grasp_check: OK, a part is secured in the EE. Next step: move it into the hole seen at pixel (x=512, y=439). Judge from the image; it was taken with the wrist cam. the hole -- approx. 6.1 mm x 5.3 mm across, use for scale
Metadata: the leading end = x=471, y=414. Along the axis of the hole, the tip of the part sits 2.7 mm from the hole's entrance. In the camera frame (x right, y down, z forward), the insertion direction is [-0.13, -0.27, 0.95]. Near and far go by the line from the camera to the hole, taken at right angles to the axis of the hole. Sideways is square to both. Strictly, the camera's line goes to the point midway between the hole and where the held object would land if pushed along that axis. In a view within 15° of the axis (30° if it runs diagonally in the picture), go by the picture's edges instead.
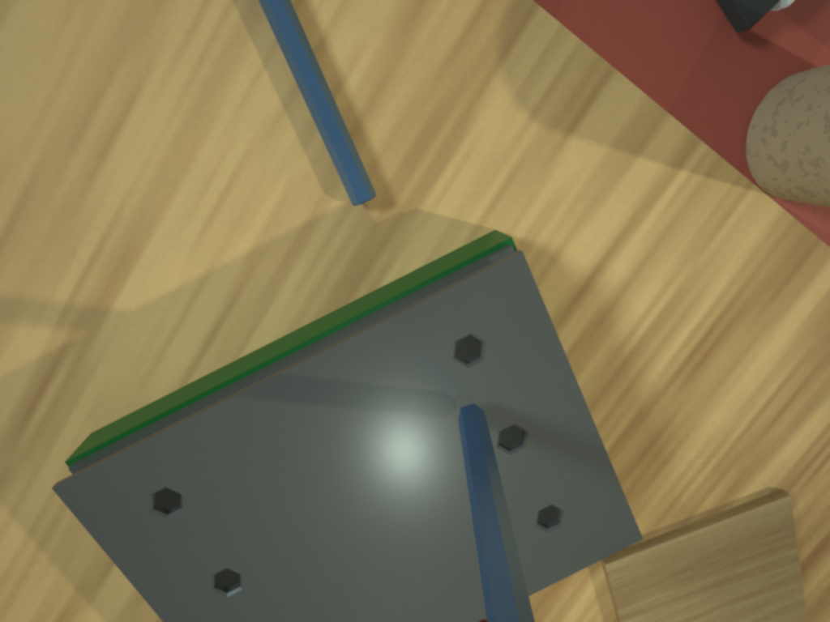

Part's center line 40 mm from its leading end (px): x=502, y=578
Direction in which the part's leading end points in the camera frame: [0.00, -0.33, 0.94]
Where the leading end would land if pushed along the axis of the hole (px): x=468, y=408
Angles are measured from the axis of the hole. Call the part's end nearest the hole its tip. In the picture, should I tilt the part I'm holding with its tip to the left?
Yes
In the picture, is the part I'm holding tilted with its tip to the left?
No
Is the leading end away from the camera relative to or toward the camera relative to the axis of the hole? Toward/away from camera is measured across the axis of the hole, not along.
Toward
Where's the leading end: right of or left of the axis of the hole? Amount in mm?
Left, 5 mm
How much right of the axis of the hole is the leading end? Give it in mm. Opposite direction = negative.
-5
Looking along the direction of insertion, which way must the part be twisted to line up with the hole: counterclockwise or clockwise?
counterclockwise
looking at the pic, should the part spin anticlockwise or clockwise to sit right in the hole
anticlockwise
